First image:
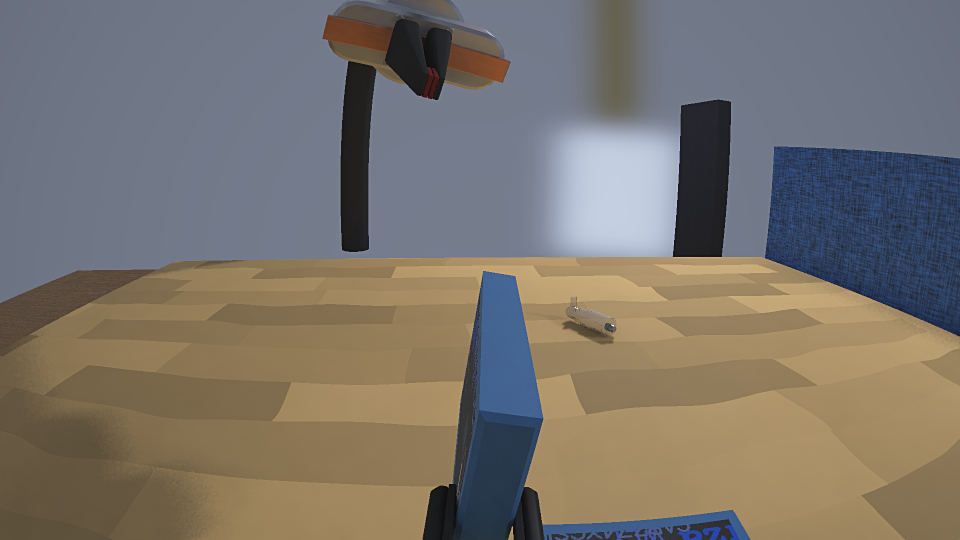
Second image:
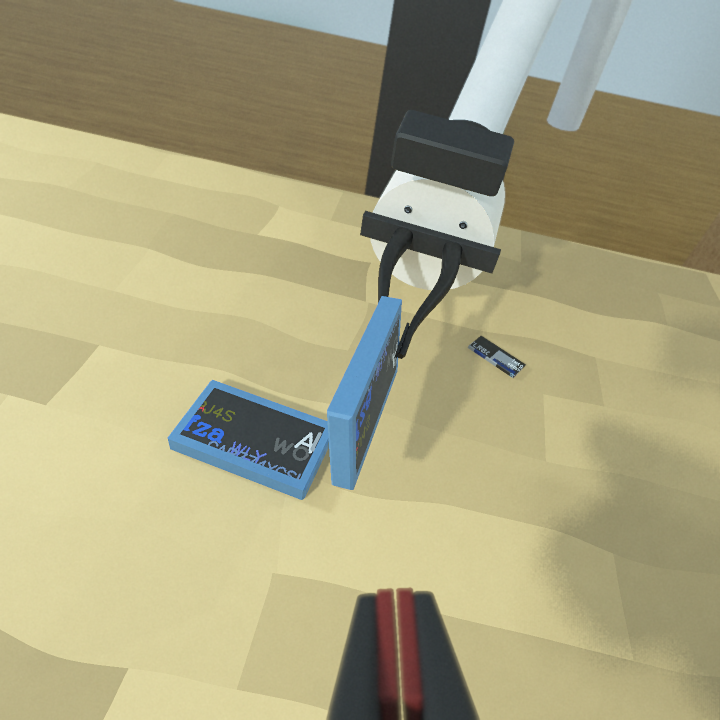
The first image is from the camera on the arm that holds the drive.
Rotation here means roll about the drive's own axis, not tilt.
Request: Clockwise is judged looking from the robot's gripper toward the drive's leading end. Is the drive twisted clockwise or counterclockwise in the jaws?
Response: clockwise
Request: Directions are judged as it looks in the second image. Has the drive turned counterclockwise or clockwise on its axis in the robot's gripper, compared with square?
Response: counterclockwise
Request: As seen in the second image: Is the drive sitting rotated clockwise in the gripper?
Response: no
